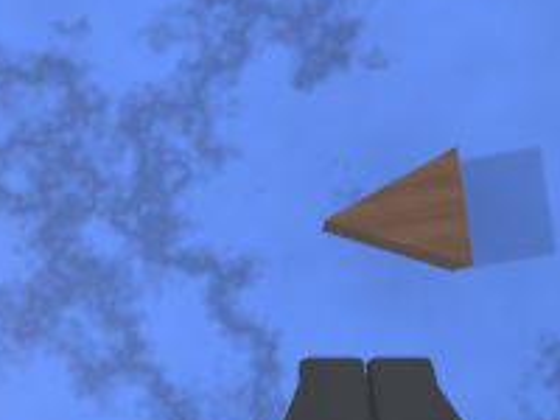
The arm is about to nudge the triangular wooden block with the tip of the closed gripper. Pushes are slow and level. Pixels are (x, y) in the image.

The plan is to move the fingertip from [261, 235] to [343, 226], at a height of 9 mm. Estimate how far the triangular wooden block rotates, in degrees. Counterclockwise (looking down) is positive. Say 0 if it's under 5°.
0

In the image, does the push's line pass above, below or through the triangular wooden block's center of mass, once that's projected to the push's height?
Through it

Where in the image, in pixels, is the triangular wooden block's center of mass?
[410, 216]

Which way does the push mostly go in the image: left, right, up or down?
right
